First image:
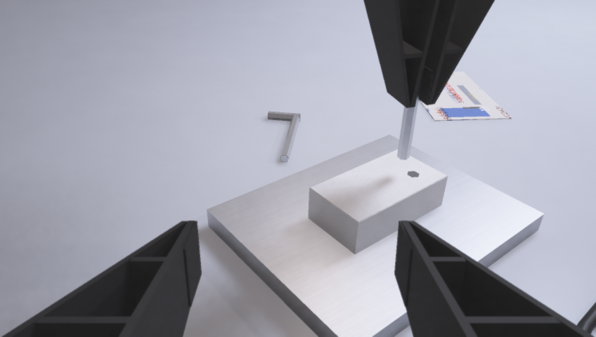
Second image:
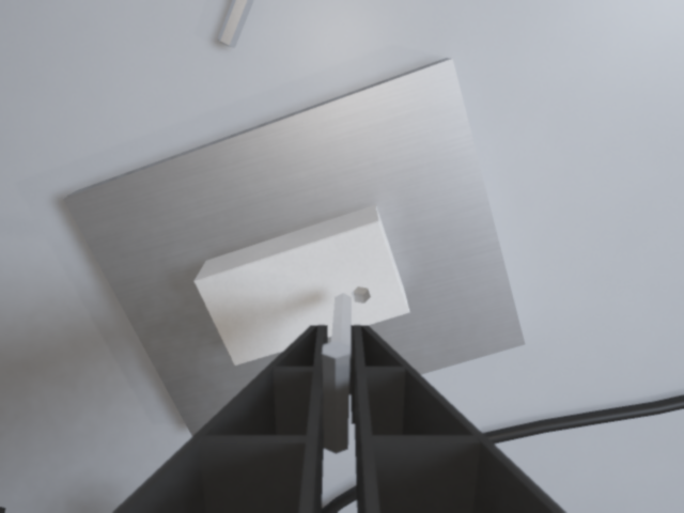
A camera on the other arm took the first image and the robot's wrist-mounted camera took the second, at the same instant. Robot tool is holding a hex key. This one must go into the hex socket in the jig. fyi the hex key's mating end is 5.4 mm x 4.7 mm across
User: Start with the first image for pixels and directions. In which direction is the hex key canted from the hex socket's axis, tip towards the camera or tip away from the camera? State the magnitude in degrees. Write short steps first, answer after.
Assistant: Tip at (403, 157)
20 mm back along its center line: (409, 117)
If it were straight, that would be at (409, 116)
The difference has a component of 1.1 px towards the camera
At about 1.02 px/mm, that's 1.1 / 1.02 = 1.1 mm
Its rear end leans asin(1.1 / 20) = 3° that way, so its tip points away from the camera
Answer: 3° away
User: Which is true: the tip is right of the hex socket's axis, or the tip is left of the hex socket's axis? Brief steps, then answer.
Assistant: Tip at (403, 157), hex socket at (413, 174)
Gap along the axis ≈ 8.6 mm
Pushed straight in, it lands at (400, 173)
Its miss has a component of 12.7 px left
Scale that way ≈ 2.26 px/mm
Offset = 12.7 / 2.26 = 5.6 mm
Answer: left
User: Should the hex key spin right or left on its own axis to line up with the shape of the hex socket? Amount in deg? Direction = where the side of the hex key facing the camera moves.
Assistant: 19° right
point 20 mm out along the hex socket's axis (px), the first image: (419, 135)
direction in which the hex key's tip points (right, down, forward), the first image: [0.00, 0.82, 0.57]
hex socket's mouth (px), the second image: (361, 295)
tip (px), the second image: (343, 300)
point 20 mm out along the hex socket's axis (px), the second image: (363, 327)
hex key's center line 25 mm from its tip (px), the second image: (340, 350)
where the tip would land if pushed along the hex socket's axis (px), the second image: (343, 288)
